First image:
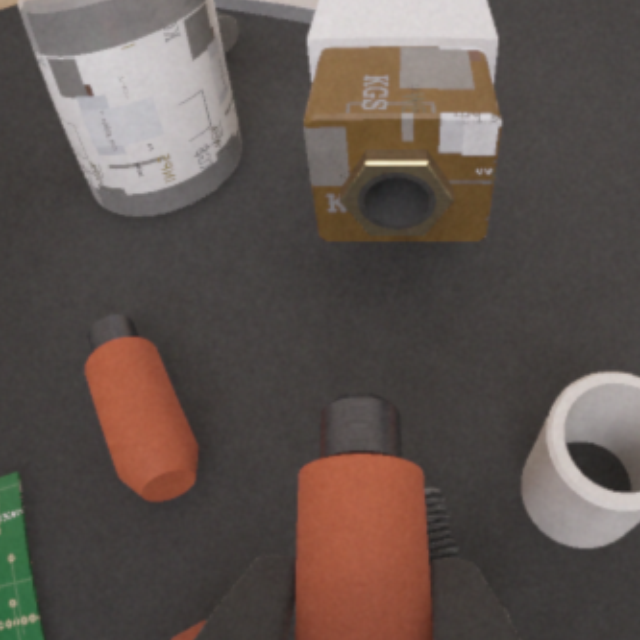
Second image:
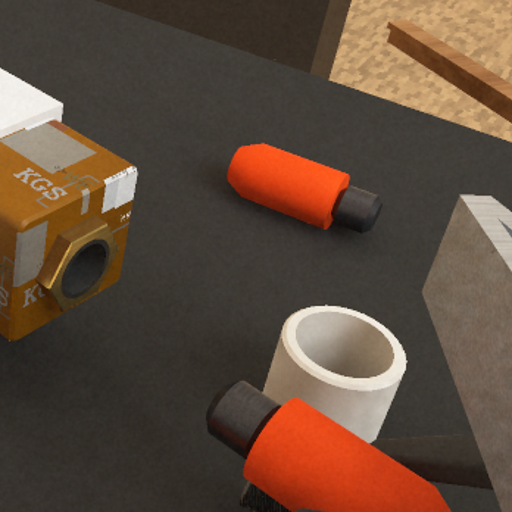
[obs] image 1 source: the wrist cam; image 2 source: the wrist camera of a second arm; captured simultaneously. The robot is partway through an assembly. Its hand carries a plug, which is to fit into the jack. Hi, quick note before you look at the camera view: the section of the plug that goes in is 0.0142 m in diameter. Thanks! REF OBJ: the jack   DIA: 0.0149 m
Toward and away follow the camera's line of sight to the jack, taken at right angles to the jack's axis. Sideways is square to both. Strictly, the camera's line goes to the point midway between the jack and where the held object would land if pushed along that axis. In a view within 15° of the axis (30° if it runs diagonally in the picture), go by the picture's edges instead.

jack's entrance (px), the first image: (396, 202)
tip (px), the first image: (360, 405)
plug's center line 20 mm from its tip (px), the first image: (361, 510)
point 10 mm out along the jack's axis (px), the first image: (396, 233)
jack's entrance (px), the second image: (85, 268)
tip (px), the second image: (219, 402)
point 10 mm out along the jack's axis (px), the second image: (114, 288)
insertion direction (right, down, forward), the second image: [-0.67, -0.47, 0.58]
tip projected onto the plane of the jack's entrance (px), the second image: (66, 291)
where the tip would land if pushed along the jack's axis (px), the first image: (370, 215)
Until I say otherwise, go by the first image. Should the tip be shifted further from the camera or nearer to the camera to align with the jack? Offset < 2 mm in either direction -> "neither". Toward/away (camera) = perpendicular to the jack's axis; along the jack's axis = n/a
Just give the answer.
nearer
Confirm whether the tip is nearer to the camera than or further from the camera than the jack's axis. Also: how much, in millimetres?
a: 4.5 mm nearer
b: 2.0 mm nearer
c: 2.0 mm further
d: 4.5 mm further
d
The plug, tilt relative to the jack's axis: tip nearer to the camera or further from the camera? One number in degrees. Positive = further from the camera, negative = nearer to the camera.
0
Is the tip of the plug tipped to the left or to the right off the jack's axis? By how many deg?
left, 3 deg
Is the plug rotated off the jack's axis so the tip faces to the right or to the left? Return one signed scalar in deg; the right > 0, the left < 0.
-3
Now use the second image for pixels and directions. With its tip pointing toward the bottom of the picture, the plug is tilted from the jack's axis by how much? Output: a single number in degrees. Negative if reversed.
2
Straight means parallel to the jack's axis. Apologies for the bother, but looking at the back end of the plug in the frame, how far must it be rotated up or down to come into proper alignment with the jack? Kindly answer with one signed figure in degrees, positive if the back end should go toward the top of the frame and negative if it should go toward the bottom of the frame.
-2°
